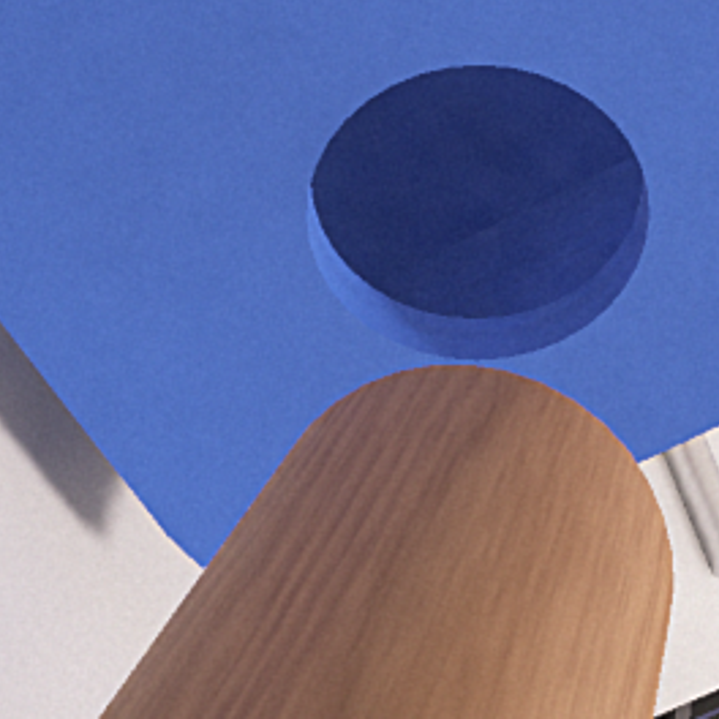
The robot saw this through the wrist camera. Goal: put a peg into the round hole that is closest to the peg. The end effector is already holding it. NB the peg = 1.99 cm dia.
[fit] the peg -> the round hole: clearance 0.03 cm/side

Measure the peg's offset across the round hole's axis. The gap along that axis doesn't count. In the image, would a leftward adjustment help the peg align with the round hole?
No
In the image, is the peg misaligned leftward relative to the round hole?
Yes
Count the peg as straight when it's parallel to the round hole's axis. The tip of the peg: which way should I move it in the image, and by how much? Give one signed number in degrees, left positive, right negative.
9°
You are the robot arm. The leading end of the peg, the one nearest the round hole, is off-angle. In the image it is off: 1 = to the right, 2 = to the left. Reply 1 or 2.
1
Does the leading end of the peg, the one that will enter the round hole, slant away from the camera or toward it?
away
